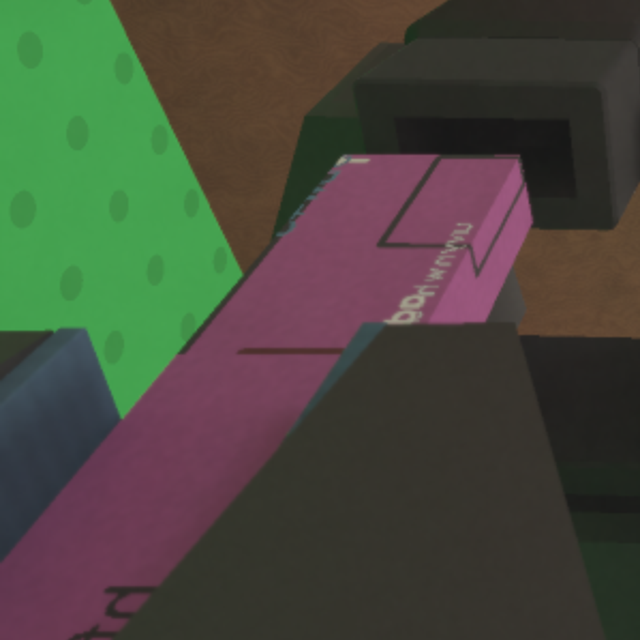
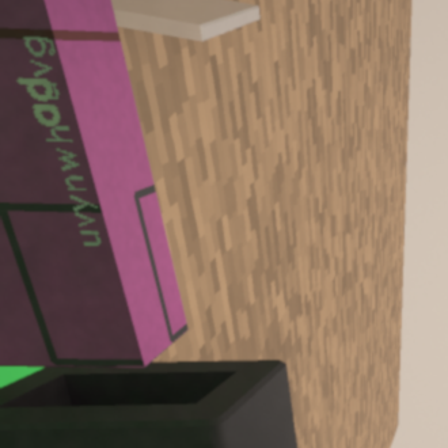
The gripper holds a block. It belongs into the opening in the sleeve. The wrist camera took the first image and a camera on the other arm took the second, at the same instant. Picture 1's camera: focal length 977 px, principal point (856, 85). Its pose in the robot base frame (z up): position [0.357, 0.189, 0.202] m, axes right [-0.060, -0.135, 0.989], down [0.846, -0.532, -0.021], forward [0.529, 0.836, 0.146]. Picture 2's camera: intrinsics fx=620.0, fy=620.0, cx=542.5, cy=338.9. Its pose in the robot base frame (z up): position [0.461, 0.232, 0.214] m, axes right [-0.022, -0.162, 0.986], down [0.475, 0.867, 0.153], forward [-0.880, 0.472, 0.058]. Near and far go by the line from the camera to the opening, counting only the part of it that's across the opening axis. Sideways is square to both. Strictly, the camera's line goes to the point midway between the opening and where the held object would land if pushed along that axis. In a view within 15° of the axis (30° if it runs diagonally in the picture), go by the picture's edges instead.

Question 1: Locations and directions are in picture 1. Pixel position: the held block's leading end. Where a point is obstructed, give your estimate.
(441, 186)

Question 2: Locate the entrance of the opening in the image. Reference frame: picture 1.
(486, 158)

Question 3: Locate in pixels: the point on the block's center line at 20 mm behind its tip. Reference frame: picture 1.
(341, 342)

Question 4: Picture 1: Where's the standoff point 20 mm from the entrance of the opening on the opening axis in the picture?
(387, 268)

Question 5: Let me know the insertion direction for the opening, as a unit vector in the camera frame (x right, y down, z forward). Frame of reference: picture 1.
[0.02, -0.35, 0.94]

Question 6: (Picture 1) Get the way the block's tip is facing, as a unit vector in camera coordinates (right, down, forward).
[0.00, -0.48, 0.88]

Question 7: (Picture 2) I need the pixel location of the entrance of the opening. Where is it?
(125, 388)

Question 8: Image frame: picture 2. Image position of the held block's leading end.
(76, 349)

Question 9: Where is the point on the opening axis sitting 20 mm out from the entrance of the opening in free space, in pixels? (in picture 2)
(75, 158)

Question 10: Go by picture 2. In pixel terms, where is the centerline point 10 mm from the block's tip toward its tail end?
(39, 237)

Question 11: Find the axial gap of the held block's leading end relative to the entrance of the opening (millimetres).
4.1

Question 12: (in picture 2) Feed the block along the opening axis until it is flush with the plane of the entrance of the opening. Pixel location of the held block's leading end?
(86, 393)

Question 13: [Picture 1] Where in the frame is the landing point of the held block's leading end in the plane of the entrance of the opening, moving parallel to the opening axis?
(459, 167)

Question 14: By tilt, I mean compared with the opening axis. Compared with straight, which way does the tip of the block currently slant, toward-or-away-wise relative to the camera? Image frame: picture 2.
Away from the camera

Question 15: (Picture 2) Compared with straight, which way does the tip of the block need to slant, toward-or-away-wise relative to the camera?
Toward the camera

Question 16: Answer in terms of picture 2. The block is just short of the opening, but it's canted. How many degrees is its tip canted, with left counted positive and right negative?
-3°
